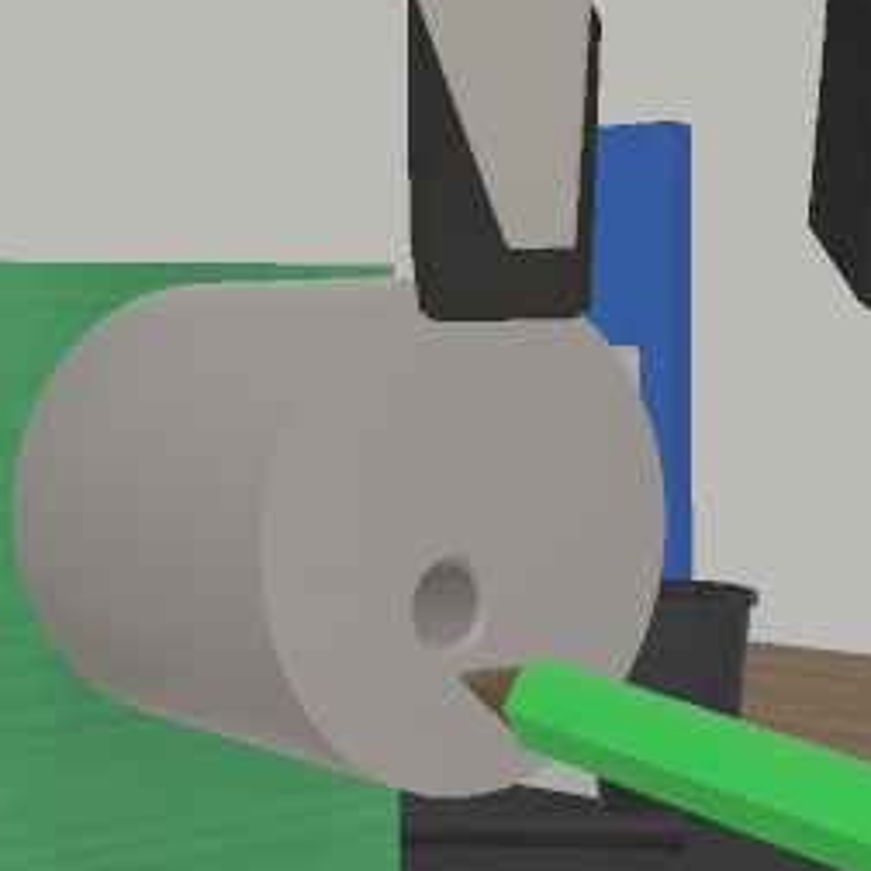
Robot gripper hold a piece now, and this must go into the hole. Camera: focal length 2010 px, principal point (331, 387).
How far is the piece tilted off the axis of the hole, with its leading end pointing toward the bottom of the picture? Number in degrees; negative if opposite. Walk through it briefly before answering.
Leading end at (462, 676)
50 mm back along its center line: (857, 816)
If it were straight, that would be at (869, 766)
The difference has a component of 51.3 px toward the bottom of the picture
At about 12.99 px/mm, that's 51.3 / 12.99 = 3.9 mm
Its rear end leans asin(3.9 / 50) = 4° that way, so its leading end points toward the top of the picture
So: -4
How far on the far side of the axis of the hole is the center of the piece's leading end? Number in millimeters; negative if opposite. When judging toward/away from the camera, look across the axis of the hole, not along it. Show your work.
Leading end at (462, 676), hole at (451, 606)
Gap along the axis ≈ 14.8 mm
Pushed straight in, it lands at (372, 656)
Its miss has a component of 68.4 px nearer to the camera
Scale that way ≈ 7.4 px/mm
Offset = 68.4 / 7.4 = 9.2 mm
So: -9.2
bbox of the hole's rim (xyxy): [418, 564, 483, 648]
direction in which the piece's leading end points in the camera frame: [-0.56, -0.10, 0.82]
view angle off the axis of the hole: 40°
